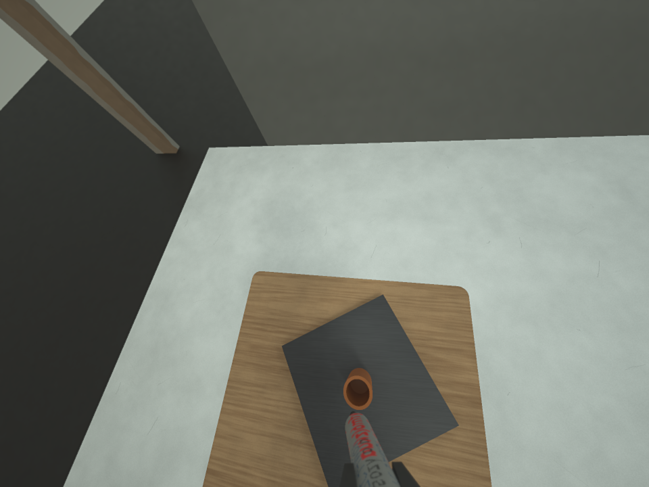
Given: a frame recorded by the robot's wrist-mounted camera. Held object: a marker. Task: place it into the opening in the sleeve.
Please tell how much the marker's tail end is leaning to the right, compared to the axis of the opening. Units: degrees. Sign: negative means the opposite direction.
9
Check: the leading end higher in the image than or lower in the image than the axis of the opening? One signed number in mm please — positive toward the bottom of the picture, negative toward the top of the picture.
4.0
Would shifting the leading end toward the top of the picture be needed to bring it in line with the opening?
Yes
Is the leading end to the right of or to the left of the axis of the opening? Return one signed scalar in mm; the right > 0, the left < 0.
-2.3
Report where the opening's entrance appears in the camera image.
[357, 392]
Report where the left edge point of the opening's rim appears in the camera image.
[346, 391]
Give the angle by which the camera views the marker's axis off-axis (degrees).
14°
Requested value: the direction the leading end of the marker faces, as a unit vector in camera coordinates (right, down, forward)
[0.02, 0.40, 0.92]
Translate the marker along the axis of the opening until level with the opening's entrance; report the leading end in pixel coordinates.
[355, 398]
